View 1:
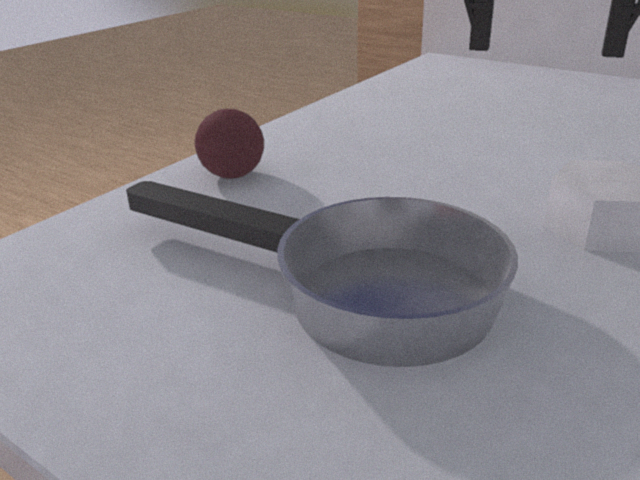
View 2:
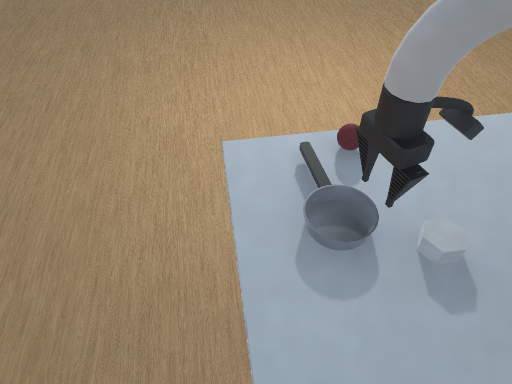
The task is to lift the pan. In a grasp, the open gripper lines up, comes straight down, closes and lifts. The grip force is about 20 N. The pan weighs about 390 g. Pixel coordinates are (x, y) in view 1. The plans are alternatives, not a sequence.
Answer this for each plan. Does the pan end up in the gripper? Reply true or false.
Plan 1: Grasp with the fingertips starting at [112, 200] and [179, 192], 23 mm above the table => false
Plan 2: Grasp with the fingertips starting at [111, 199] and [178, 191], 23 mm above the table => false
